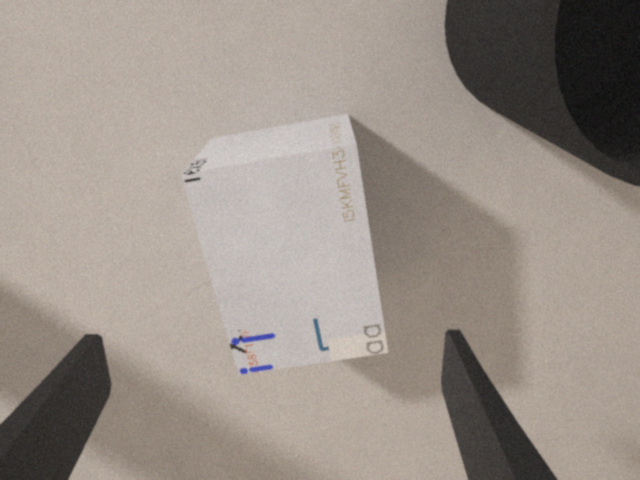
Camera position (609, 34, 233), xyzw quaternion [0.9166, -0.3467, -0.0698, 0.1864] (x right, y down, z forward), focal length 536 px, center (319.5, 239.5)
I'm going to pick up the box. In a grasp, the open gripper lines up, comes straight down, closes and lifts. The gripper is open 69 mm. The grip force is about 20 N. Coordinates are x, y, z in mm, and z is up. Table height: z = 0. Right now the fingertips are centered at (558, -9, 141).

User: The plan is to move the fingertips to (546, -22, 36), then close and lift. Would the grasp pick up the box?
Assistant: Yes

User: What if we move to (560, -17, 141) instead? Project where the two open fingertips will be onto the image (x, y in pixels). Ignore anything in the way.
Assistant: (144, 381) and (474, 377)

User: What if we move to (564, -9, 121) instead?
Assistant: (153, 296) and (443, 292)

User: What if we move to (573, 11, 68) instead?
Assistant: (172, 156) and (393, 153)

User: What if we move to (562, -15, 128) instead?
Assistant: (159, 336) and (458, 332)
